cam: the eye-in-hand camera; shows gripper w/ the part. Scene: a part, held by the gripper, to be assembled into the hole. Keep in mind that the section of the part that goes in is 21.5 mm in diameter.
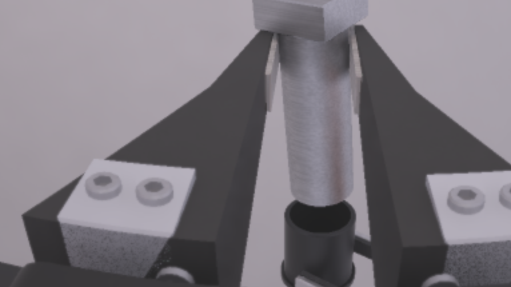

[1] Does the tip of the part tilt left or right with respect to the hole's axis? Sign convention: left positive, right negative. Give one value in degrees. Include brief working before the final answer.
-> Tip at [322, 187]
50 mm back along its center line: [314, 55]
If it were straight, that would be at [326, 54]
The difference has a component of 12.3 px left
At about 3.27 px/mm, that's 12.3 / 3.27 = 3.8 mm
Its tail end leans asin(3.8 / 50) = 4° that way, so its tip points right
Answer: -4
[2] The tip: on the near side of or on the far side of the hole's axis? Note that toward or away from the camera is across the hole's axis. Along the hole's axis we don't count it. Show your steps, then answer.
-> Tip at [322, 187], hole at [320, 213]
Gap along the axis ≈ 19.0 mm
Pushed straight in, it lands at [320, 228]
Its miss has a component of 14.7 px to the near side
Scale that way ≈ 1.68 px/mm
Offset = 14.7 / 1.68 = 8.8 mm
Answer: near side
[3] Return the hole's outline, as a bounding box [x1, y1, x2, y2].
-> [289, 196, 350, 233]
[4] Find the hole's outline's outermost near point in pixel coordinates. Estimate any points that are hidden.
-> [319, 233]
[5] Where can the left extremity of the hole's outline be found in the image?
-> [289, 212]
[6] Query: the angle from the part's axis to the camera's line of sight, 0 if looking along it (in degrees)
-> 54
